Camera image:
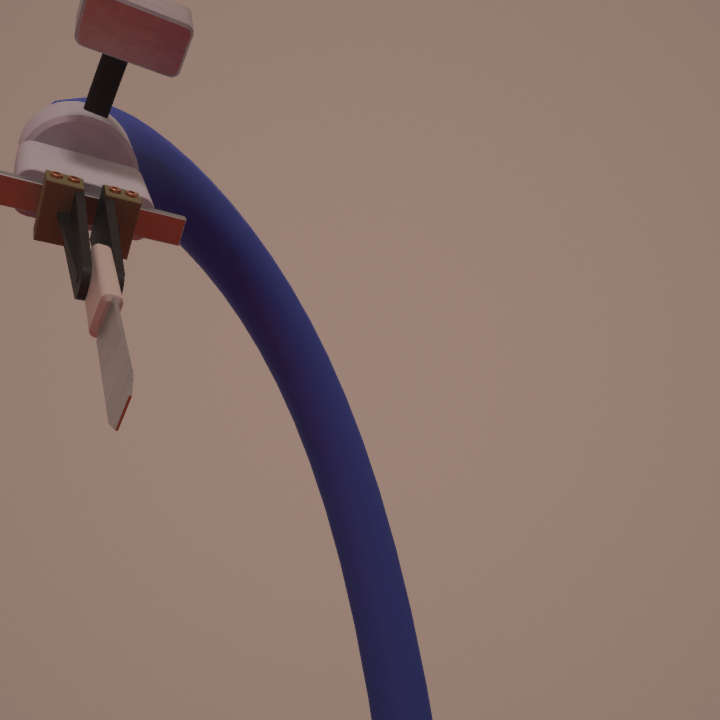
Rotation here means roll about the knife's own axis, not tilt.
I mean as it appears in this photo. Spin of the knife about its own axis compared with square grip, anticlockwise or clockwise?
clockwise
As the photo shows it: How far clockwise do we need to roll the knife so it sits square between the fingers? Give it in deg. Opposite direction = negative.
-5
